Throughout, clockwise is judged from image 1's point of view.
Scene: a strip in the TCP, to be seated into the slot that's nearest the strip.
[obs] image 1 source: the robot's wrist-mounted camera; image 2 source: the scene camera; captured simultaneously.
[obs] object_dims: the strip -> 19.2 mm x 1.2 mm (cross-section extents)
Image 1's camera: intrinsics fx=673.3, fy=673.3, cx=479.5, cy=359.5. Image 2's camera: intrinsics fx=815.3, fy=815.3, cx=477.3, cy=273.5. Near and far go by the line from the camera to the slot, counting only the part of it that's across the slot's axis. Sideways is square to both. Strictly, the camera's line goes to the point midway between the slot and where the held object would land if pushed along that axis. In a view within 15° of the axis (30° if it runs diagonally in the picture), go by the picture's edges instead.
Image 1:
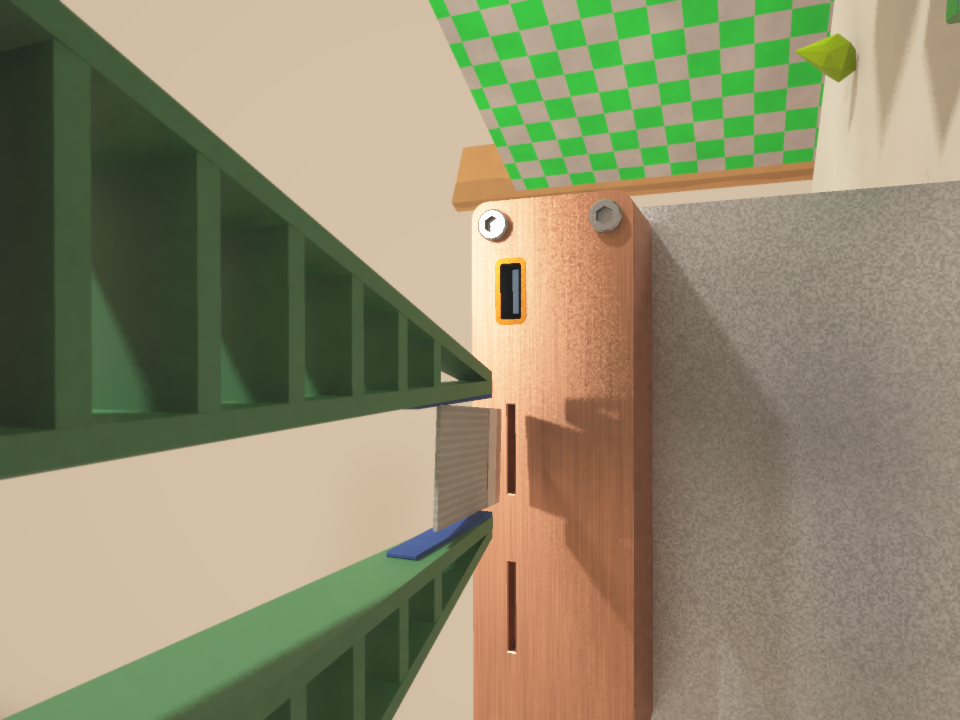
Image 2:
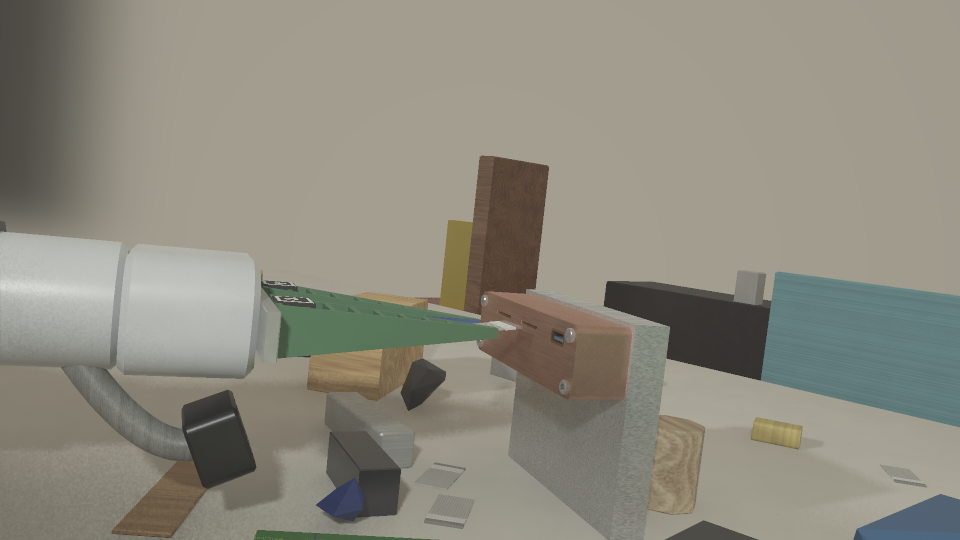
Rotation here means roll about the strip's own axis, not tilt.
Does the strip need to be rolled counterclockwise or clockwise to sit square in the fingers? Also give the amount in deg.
0°
